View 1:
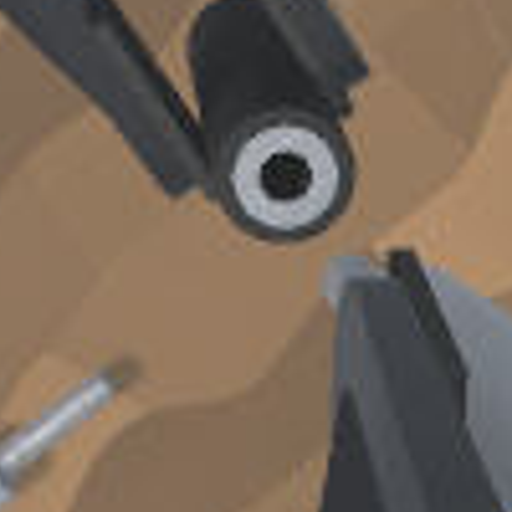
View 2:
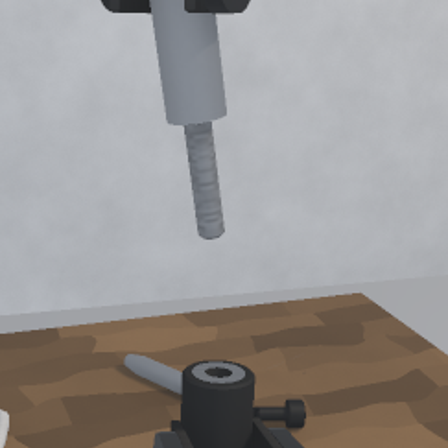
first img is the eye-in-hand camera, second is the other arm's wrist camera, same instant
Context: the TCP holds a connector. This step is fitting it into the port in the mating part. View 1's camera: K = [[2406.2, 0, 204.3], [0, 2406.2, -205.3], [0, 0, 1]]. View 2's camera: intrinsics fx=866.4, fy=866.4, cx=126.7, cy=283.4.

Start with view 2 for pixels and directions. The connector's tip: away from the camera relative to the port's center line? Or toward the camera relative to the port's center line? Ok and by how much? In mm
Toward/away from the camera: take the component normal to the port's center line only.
away, 1.9 mm

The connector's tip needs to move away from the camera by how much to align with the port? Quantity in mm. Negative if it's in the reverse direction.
-1.9

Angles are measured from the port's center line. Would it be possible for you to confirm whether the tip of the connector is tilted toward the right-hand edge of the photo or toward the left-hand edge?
It is tilted toward the right-hand edge.

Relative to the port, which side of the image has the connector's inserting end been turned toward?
Right

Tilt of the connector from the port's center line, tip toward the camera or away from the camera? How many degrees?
away, 6°

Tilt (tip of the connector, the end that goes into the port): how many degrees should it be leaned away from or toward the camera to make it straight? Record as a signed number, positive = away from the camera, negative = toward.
-6°
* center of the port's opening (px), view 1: (285, 177)
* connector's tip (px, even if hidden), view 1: (347, 280)
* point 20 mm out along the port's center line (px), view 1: (311, 260)
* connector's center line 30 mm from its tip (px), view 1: (462, 372)
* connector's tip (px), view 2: (211, 236)
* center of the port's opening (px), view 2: (218, 372)
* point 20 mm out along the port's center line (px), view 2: (224, 246)
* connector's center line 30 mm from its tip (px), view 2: (185, 31)
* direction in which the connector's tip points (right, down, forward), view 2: [0.16, 0.92, 0.37]
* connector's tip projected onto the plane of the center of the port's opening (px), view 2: (206, 367)
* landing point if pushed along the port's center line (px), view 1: (316, 190)

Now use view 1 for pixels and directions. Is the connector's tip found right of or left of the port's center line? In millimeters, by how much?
right, 2.0 mm

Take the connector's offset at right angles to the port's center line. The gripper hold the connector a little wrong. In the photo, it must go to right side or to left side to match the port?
Left side
